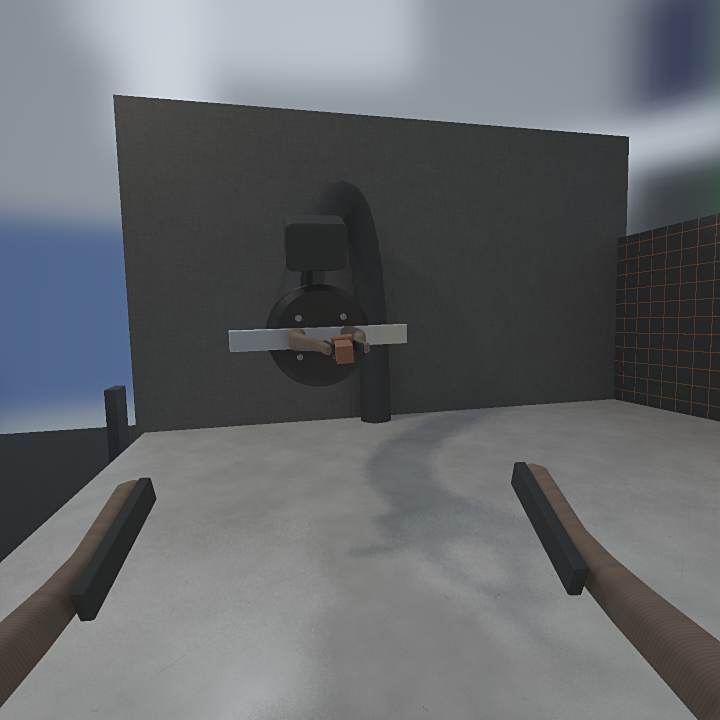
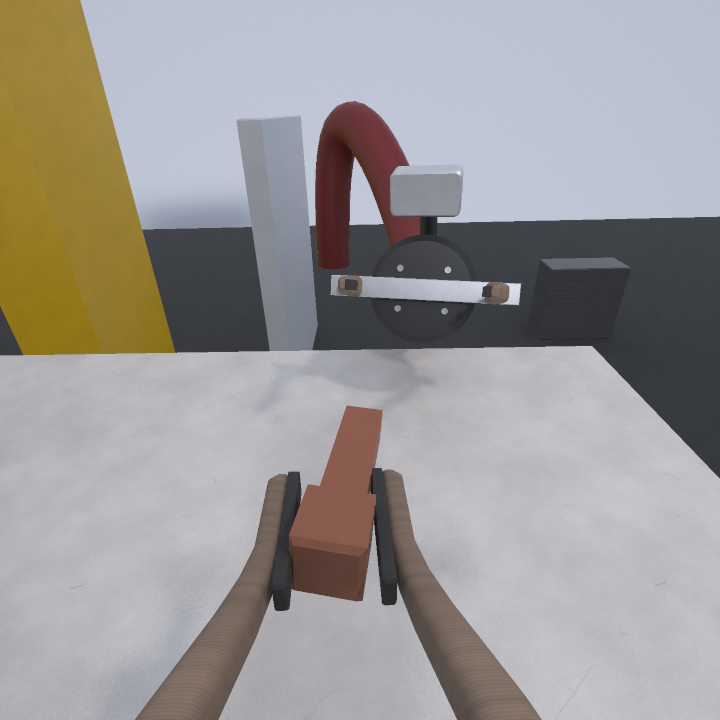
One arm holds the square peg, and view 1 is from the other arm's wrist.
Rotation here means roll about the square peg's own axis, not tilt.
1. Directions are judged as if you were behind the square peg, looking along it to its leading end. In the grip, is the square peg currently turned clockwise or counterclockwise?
clockwise
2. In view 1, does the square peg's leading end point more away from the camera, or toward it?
toward
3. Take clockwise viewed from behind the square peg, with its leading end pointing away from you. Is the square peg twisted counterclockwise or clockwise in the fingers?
clockwise
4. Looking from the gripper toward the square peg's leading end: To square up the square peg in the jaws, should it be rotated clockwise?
no
